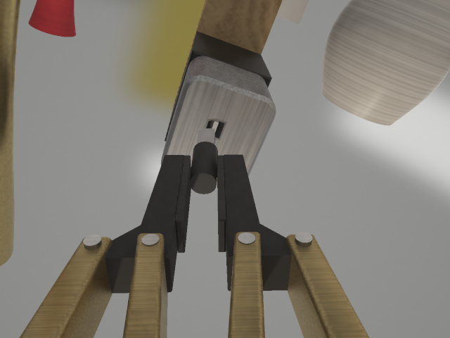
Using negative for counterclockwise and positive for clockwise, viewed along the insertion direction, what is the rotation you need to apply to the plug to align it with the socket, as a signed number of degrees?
+19.4°
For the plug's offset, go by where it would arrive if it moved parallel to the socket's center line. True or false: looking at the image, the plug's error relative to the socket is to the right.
False
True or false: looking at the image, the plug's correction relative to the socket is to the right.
True
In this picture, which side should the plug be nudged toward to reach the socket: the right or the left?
It should be nudged toward the right.
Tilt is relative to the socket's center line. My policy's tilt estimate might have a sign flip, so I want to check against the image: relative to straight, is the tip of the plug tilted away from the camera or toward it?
The tip is tilted toward the camera.
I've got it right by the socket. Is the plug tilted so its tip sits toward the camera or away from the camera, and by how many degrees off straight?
Tip toward the camera, 9.2°
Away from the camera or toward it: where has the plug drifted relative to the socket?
Toward it
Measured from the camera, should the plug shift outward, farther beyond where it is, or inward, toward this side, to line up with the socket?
Outward
